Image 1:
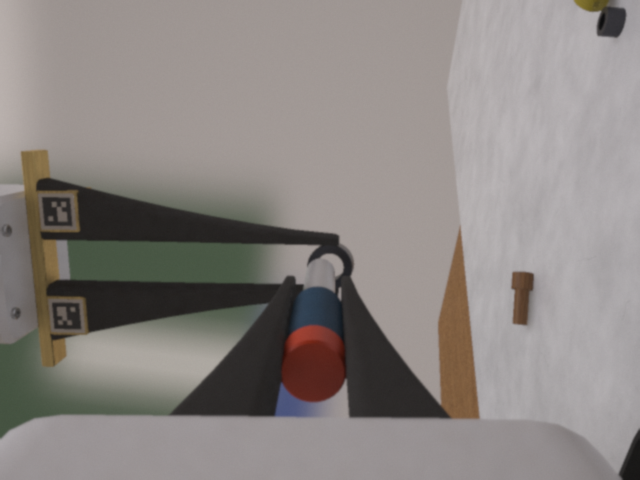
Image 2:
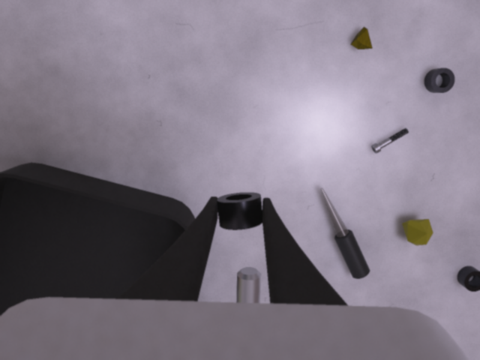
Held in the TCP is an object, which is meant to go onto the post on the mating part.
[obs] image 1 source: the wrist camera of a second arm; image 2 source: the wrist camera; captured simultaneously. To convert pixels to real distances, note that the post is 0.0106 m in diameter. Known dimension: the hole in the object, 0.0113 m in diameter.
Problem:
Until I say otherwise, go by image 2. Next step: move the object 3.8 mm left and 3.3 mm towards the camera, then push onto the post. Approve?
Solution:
No. That move goes the wrong way. Swing the object's tail end 6.7 degrees right and 5.5 degrees towards the camera, pivoting on its leading end. Shift the object 3.8 mm right and 3.3 mm towards the camera. Then guide it straight on.
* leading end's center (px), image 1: (329, 267)
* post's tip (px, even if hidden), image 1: (320, 271)
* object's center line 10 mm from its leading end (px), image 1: (331, 264)
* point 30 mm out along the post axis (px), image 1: (322, 252)
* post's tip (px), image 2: (249, 270)
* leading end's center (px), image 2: (241, 223)
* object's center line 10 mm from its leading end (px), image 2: (239, 200)
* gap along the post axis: 20.5 mm
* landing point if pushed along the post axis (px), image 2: (240, 267)
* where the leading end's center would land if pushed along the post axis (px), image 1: (329, 281)
